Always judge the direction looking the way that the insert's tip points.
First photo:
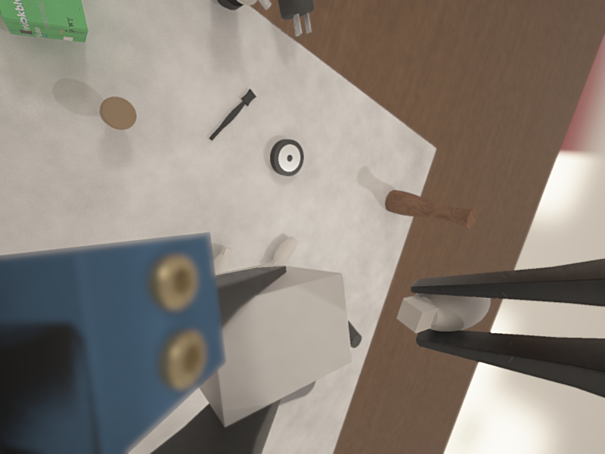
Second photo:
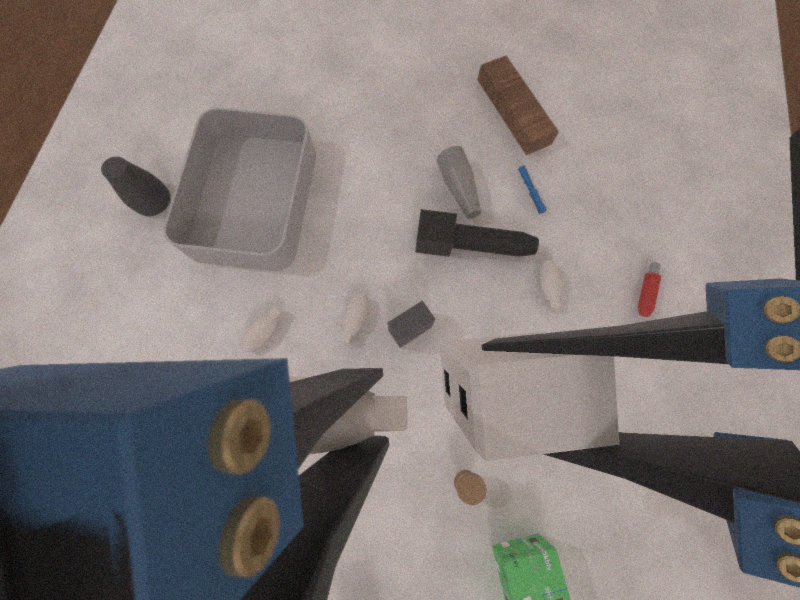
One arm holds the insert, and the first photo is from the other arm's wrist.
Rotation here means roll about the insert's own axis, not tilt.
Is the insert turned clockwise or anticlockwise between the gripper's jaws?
Anticlockwise
